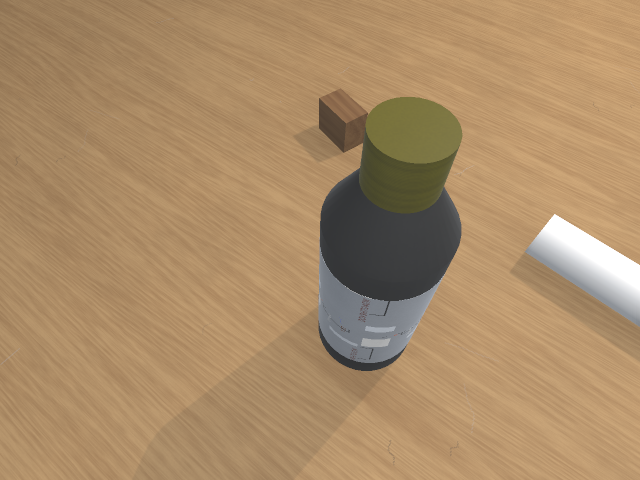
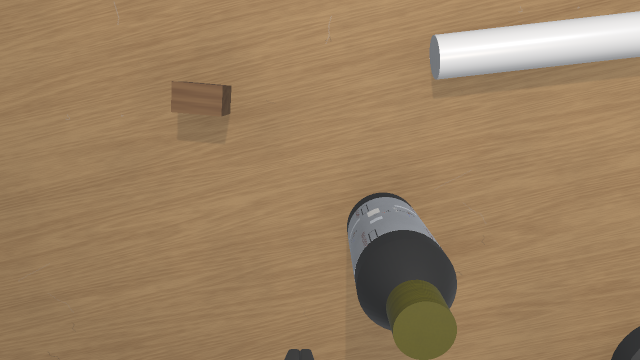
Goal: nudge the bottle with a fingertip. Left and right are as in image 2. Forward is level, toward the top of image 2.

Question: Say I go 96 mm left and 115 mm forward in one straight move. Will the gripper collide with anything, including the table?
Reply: No.
